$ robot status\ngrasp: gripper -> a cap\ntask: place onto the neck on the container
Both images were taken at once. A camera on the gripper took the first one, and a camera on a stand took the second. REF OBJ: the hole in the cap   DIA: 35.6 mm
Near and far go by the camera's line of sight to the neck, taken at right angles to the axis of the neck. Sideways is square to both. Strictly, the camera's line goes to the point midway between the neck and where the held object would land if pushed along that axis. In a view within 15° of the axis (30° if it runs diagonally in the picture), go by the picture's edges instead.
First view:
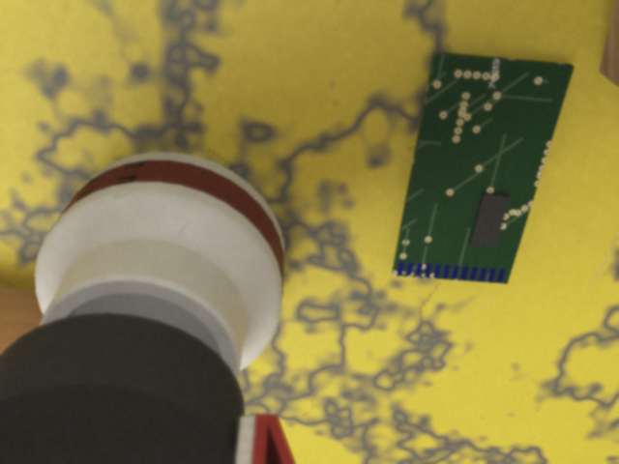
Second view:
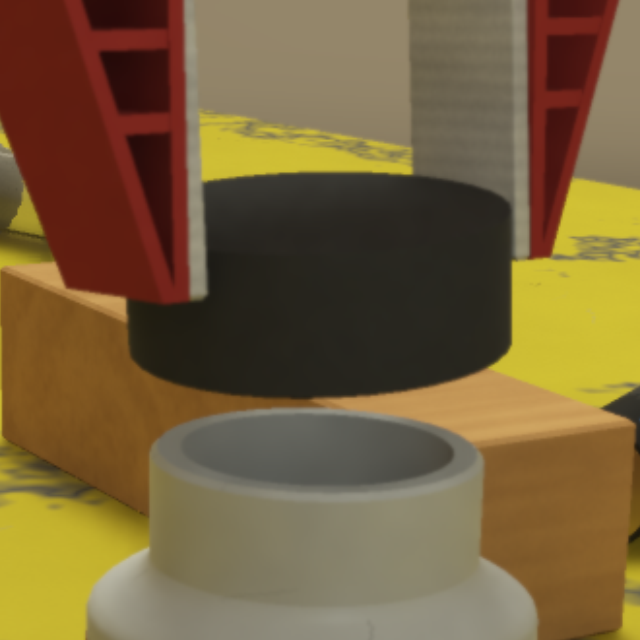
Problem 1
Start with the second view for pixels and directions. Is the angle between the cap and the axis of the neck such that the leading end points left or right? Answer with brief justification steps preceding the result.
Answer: Leading end at [321, 345]
10 mm back along its center line: [318, 249]
If it were straight, that would be at [324, 248]
The difference has a component of 5.8 px left
At about 9.9 px/mm, that's 5.8 / 9.9 = 0.6 mm
Its rear end leans asin(0.6 / 10) = 3° that way, so its leading end points right
Answer: right

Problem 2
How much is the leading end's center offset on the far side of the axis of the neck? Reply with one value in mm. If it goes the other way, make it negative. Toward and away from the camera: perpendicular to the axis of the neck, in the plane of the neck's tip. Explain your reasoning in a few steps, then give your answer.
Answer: The second view: leading end at [321, 345], neck at [318, 447]
The first view: leading end at [118, 410], neck at [139, 360]
Let g be the gap along the axis, d the offset away from the second view's camera, and s the offset to the right in the second view
s ≈ 0.1 mm
In the second view it looks 10.6 mm out along the axis: 0.96 g + 0.26 d = 10.6
In the first view it looks 8.2 mm out along the axis: 0.7 g + 0.68 d - 0.21 s = 8.2
Solving: g = 10.8 mm, d = 1.0 mm
Answer: 1.0

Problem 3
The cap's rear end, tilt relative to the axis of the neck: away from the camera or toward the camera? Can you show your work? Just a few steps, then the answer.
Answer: Leading end at [321, 345]
10 mm back along its center line: [318, 249]
If it were straight, that would be at [324, 248]
The difference has a component of 0.8 px toward the camera
At about 1.82 px/mm, that's 0.8 / 1.82 = 0.4 mm
Its rear end leans asin(0.4 / 10) = 2° that way, so its leading end points away from the camera
Answer: toward

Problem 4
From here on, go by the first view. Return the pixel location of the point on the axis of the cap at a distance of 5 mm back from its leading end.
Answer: [112, 436]

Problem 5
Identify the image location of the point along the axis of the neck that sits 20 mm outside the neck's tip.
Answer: [106, 456]

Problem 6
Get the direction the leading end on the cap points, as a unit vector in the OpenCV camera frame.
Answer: [-0.07, -0.51, 0.86]

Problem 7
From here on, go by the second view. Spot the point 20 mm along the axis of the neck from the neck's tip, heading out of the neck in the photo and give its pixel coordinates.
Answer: [323, 257]

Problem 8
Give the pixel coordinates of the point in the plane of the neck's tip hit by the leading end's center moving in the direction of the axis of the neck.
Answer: [319, 445]

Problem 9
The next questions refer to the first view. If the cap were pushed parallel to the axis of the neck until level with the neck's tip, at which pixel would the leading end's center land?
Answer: [135, 363]
